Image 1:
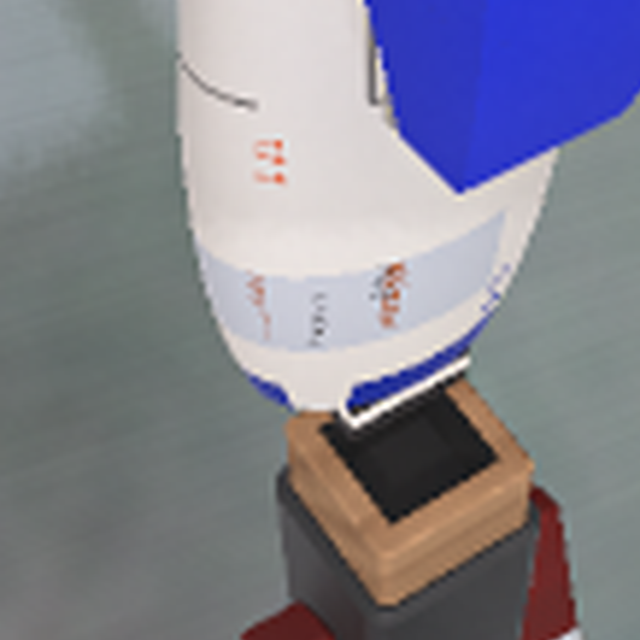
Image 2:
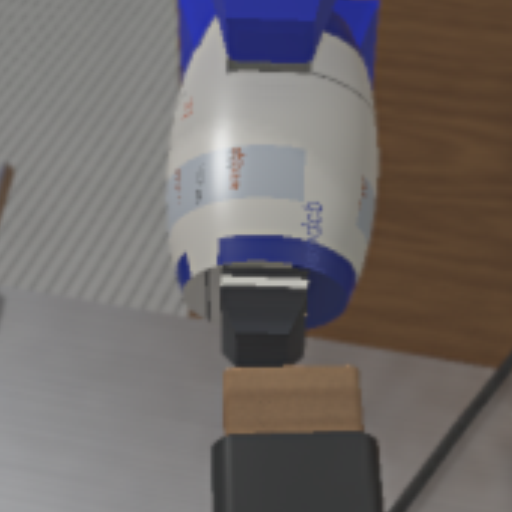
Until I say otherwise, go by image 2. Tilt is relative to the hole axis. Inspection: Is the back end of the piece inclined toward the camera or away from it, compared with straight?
The back end is inclined 2° away from the camera.
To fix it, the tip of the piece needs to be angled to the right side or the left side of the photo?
It needs to be angled to the right side.
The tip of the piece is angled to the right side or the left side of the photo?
It is angled to the left side.
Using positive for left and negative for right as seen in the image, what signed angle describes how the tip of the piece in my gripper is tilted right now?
4°
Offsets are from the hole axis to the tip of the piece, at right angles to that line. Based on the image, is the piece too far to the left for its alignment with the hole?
Yes
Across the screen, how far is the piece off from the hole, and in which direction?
3.2 mm to the left
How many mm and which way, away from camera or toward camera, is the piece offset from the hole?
1.2 mm away from the camera.
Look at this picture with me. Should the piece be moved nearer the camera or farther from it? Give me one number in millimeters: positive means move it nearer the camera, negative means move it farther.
+1.2 mm
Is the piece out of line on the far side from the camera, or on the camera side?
On the far side from the camera, 1.2 mm.
